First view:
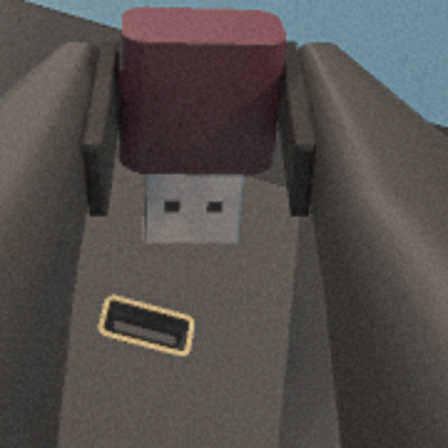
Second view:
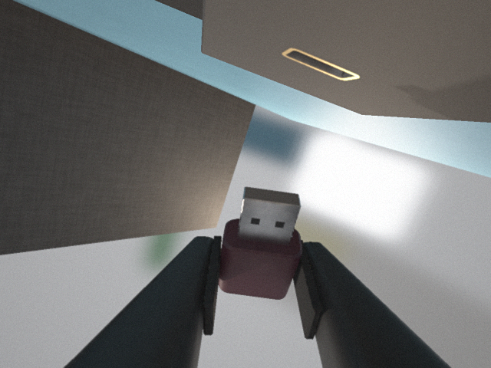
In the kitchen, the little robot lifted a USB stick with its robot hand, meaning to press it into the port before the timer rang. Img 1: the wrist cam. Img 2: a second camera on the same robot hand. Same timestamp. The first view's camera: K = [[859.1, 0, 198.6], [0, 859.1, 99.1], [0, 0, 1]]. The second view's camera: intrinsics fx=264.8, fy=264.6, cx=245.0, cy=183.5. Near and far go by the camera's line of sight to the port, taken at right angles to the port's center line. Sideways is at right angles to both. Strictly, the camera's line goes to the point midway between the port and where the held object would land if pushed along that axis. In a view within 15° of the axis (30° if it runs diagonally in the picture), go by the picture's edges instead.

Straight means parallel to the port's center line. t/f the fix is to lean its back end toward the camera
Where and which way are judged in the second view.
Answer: true
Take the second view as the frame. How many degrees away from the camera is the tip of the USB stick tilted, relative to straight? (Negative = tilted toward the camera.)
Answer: -23°
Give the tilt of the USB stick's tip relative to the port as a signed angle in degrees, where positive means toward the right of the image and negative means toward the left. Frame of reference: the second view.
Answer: -6°
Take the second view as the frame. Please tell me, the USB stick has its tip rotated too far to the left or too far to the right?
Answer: Too far to the left.
